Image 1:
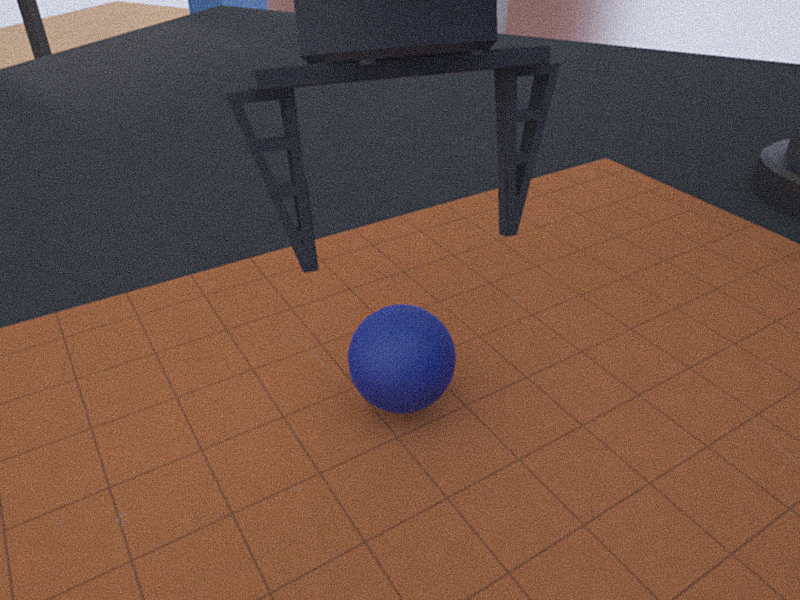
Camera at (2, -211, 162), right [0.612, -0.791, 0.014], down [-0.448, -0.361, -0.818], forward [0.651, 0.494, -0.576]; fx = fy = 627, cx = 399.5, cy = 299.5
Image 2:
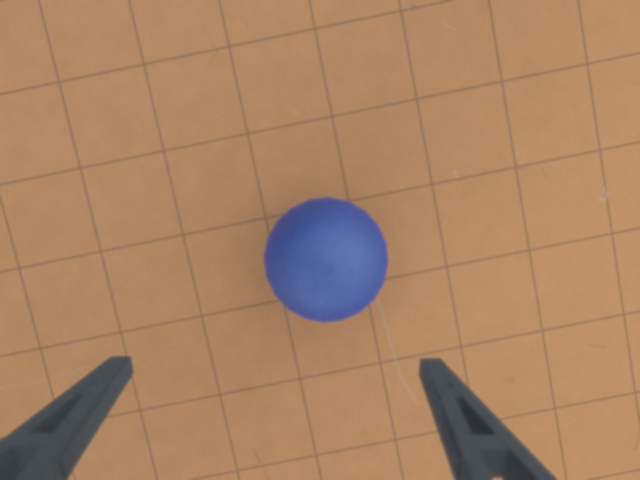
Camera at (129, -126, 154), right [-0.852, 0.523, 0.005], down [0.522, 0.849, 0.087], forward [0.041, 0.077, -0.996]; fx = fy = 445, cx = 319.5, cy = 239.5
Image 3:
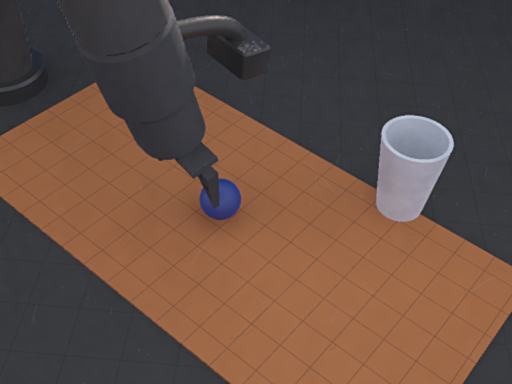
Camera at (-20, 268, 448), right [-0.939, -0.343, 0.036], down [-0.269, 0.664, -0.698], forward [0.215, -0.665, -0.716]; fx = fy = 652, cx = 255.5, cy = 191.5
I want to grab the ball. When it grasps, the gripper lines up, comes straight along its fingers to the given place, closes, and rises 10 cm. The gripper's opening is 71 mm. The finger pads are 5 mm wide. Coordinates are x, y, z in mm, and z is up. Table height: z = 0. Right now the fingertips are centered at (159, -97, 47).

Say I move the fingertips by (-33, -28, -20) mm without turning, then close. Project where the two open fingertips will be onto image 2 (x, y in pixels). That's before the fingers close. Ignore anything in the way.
(204, 199) and (453, 200)

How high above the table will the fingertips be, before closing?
27 mm

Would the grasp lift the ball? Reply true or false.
false

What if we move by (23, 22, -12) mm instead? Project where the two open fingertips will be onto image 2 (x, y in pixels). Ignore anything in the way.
(123, 456) and (378, 457)

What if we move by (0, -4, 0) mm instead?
(123, 350) and (410, 352)
